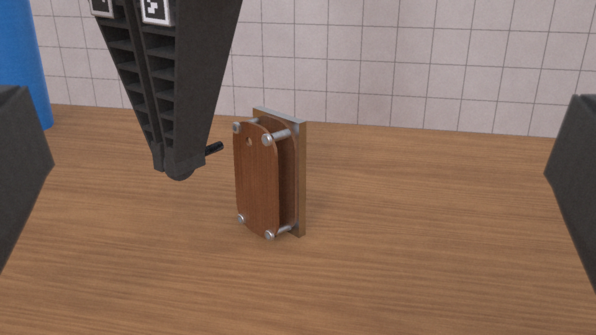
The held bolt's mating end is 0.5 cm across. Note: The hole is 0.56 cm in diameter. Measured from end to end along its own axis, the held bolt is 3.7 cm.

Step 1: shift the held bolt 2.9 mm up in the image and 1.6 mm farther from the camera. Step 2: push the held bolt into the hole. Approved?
No. That move goes the wrong way. Swing the held bolt's rear end 3° up in the image and 8° farther from the camera, pivoting on its leading end. Move the held bolt 2.9 mm down in the image and 1.6 mm farther from the camera. Then push it straight in.
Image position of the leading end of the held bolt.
(220, 145)
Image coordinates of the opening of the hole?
(248, 141)
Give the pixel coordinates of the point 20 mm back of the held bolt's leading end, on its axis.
(192, 156)
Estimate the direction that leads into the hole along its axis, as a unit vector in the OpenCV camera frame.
[0.72, -0.29, 0.63]
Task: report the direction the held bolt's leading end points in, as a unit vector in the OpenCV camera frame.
[0.60, -0.32, 0.73]
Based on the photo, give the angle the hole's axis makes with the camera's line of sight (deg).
55
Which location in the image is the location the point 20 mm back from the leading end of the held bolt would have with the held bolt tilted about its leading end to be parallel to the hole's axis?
(188, 155)
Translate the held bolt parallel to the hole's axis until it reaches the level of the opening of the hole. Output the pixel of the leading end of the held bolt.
(248, 136)
